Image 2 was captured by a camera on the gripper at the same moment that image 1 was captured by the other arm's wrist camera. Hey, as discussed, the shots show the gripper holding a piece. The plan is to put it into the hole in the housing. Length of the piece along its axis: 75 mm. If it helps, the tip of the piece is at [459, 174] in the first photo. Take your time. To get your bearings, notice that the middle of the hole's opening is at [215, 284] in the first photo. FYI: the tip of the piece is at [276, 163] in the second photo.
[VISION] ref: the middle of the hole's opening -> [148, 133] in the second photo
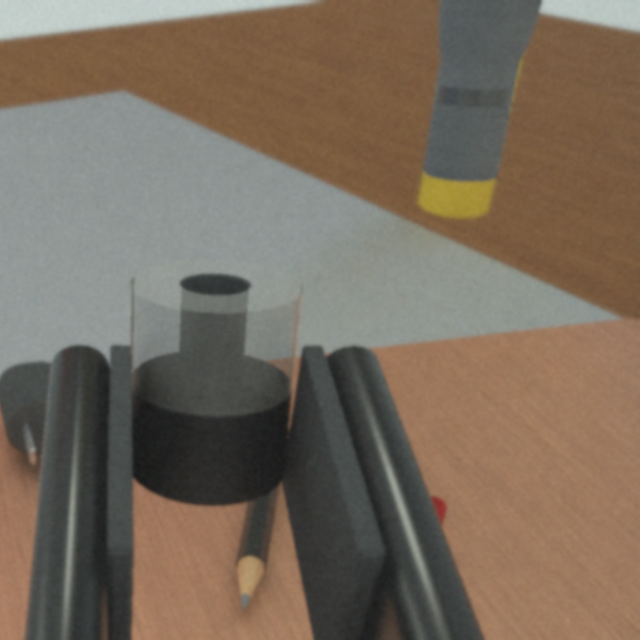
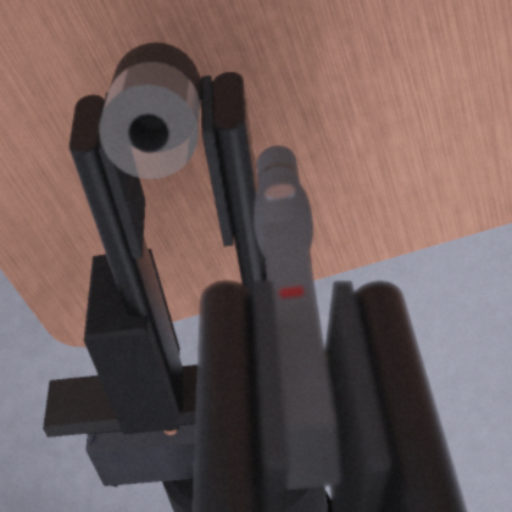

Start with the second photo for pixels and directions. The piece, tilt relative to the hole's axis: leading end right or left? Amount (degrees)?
left, 1°
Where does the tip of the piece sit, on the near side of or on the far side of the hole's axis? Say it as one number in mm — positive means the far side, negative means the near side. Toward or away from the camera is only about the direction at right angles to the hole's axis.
-1.0
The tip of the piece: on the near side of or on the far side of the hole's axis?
near side
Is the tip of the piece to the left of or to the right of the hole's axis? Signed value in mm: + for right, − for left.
24.6
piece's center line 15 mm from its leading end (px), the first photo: [487, 18]
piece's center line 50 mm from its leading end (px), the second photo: [295, 326]
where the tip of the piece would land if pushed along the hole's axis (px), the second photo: [273, 132]
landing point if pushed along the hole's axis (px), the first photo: [439, 295]
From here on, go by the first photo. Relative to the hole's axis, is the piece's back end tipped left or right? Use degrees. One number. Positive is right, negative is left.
1
